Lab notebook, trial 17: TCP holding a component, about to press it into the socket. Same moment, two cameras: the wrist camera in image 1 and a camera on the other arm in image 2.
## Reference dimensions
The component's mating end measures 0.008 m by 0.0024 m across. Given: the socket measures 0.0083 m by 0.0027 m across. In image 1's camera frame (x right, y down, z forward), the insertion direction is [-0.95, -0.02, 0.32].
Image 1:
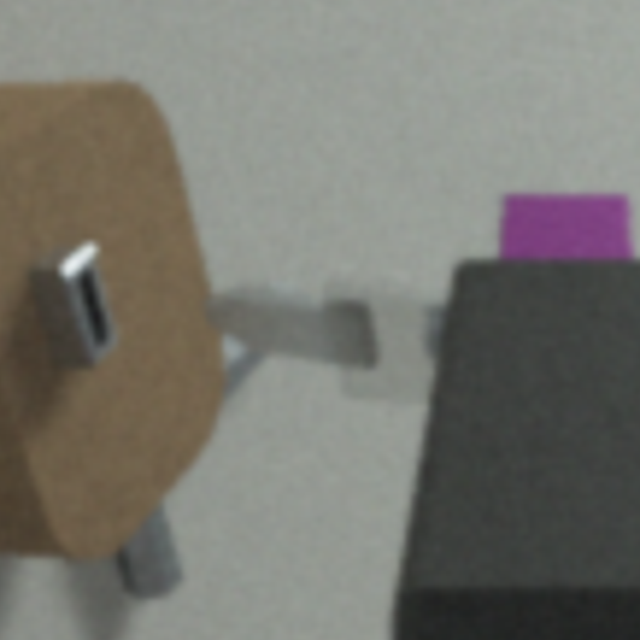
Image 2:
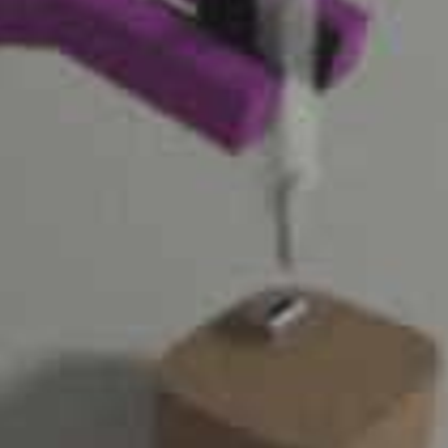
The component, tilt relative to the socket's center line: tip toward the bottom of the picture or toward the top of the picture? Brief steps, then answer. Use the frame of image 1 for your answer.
Tip at (206, 311)
20 mm back along its center line: (387, 339)
If it were straight, that would be at (384, 314)
The difference has a component of 25.2 px toward the bottom of the picture
At about 10.01 px/mm, that's 25.2 / 10.01 = 2.5 mm
Its rear end leans asin(2.5 / 20) = 7° that way, so its tip points toward the top of the picture
=> Up
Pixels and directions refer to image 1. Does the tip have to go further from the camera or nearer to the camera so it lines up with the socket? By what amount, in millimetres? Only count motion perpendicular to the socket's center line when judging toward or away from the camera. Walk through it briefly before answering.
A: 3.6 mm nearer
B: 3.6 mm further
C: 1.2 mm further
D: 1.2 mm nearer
Image 1: tip at (206, 311), socket at (93, 308)
Image 2: tip at (290, 265), socket at (278, 308)
Let g be the gap along the axis, d the offset away from image 1's camera, and s the offset downward in image 1
s ≈ 0.2 mm
In image 1 it looks 11.3 mm out along the axis: 0.84 g + 0.54 d = 11.3
In image 2 it looks 7.9 mm out along the axis: 0.86 g - 0.45 d - 0.26 s = 7.9
Solving: g = 11.1 mm, d = 3.6 mm
=> A
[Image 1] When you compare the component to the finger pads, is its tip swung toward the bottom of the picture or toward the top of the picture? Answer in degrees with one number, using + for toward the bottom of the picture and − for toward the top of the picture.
0
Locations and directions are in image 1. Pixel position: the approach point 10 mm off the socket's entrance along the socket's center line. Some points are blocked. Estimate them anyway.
(179, 309)
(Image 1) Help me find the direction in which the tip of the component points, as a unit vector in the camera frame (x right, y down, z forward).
[-0.96, -0.14, 0.25]
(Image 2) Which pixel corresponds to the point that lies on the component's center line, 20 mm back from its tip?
(289, 171)
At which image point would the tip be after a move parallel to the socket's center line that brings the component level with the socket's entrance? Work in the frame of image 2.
(286, 318)
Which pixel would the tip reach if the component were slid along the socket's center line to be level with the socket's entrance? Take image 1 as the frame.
(112, 310)
